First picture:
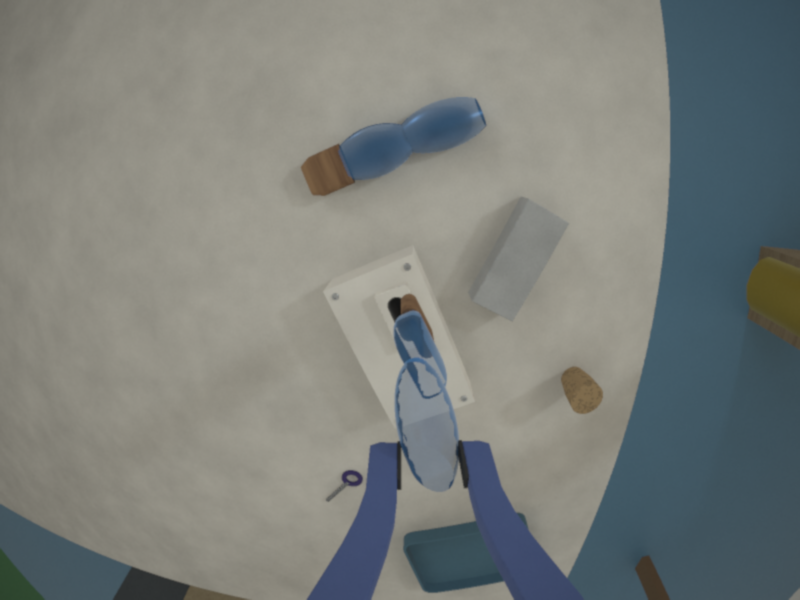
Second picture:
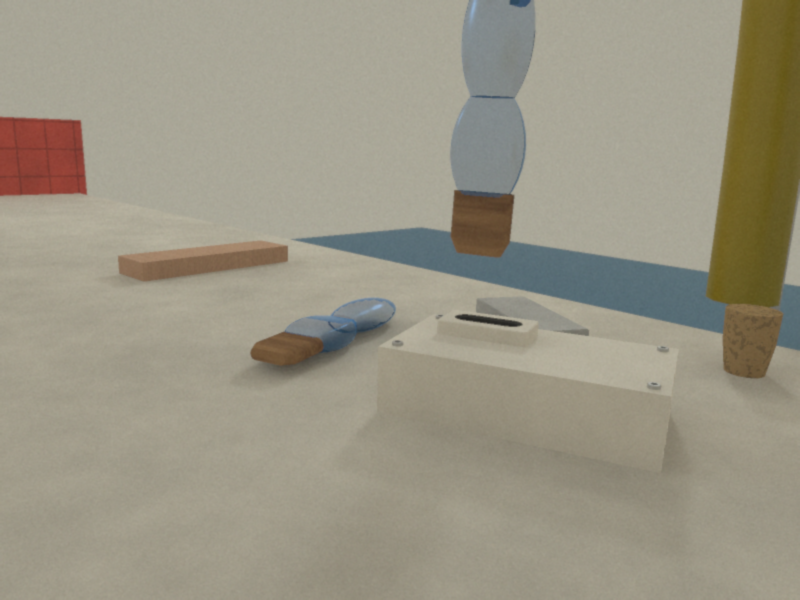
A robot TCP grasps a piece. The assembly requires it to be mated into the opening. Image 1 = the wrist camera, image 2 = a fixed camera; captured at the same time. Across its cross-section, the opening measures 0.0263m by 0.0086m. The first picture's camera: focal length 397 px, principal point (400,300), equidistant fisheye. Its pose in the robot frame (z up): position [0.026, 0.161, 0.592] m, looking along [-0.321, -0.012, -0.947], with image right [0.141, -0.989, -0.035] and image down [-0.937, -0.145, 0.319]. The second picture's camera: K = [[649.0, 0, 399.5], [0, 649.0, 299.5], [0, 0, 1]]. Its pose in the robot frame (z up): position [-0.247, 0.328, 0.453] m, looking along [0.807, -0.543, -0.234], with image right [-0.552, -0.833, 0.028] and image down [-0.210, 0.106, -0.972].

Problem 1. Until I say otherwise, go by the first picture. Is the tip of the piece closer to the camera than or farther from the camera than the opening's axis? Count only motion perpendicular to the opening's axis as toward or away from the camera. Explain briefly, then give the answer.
The first picture: tip at (416,312), opening at (403,319)
The second picture: tip at (478,254), opening at (488,320)
Let g be the gap along the axis, d the offset away from the first picture's camera, and s the offset to the right in the first picture
s ≈ 6.8 mm
In the first picture it looks -4.0 mm out along the axis: 0.37 g + 0.93 d - 0.04 s = -4.0
In the second picture it looks 27.4 mm out along the axis: 0.97 g - 0.17 d + 0.19 s = 27.4
Solving: g = 24.5 mm, d = -13.8 mm
=> Closer

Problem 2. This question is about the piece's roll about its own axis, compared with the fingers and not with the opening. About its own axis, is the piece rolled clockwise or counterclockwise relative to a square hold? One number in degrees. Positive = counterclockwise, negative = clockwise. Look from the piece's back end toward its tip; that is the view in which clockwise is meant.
26

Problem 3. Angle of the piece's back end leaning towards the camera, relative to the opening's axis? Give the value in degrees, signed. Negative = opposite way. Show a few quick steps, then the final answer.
Tip at (416,312)
50 mm back along its center line: (421,360)
If it were straight, that would be at (416,359)
The difference has a component of 1.2 px farther from the camera
At about 2.37 px/mm, that's 1.2 / 2.37 = 0.5 mm
Its back end leans asin(0.5 / 50) = 1° that way, so its tip points closer to the camera
=> -1

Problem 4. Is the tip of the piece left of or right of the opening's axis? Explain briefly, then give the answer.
Tip at (416,312), opening at (403,319)
Gap along the axis ≈ 24.6 mm
Pushed straight in, it lands at (416,296)
Its miss has a component of 12.2 px right
Scale that way ≈ 1.8 px/mm
Offset = 12.2 / 1.8 = 6.8 mm
=> Right

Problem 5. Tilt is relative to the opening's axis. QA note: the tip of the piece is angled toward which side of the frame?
Left
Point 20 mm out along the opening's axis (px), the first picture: (402,333)
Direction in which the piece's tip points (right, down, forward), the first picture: [0.00, -0.33, 0.94]
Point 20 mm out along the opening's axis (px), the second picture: (491,272)
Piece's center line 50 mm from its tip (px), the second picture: (489,131)
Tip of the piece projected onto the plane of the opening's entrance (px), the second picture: (475,310)
